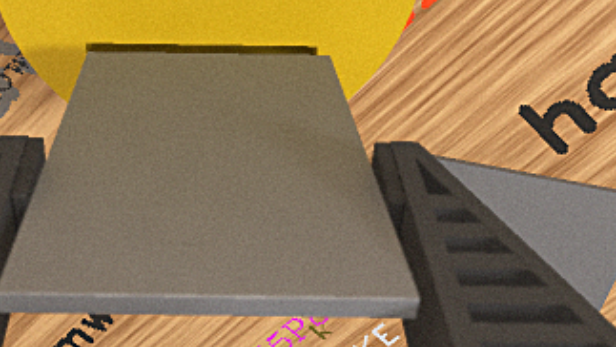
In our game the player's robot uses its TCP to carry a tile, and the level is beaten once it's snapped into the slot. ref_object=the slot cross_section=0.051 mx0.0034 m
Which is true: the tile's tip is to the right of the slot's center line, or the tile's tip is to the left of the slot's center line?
Right
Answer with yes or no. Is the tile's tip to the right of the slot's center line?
Yes
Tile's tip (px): (208, 59)
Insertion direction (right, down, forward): [0.01, -0.46, 0.89]
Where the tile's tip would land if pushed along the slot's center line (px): (209, 44)
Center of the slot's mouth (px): (201, 52)
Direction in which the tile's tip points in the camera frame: [0.01, -0.45, 0.89]
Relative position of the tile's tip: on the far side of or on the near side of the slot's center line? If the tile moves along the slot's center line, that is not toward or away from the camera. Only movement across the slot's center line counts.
Near side
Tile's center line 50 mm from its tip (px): (208, 166)
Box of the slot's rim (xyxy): [85, 42, 317, 61]
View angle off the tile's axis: 20°
